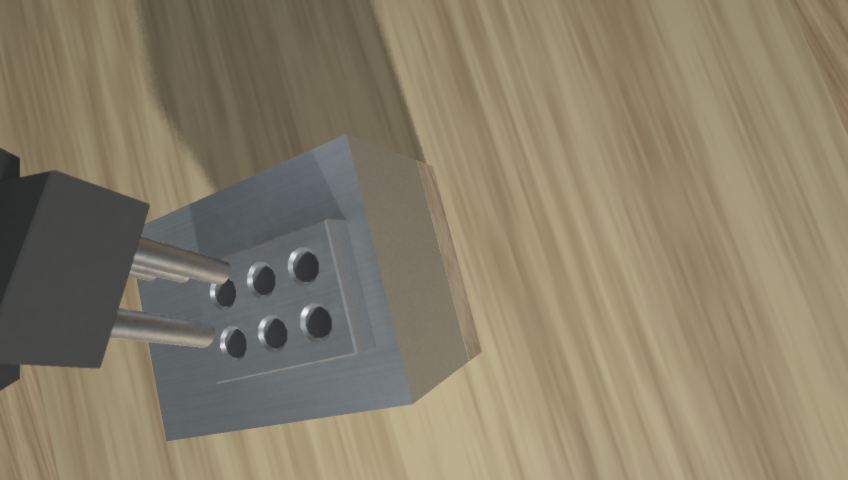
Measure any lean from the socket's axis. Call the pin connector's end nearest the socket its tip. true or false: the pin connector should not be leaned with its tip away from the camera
false

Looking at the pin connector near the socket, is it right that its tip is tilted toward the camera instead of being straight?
Yes

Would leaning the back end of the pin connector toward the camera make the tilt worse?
No

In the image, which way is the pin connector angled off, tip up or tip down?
Tip down

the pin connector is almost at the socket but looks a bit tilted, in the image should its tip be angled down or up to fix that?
its tip should be angled up.

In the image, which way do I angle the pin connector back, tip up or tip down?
Tip up

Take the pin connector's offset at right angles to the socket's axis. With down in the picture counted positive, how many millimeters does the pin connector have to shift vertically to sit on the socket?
4.3 mm

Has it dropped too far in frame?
No

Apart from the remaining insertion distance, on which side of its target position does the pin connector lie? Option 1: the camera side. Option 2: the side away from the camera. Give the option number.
2

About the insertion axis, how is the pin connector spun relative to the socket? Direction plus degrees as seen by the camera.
CW 16°
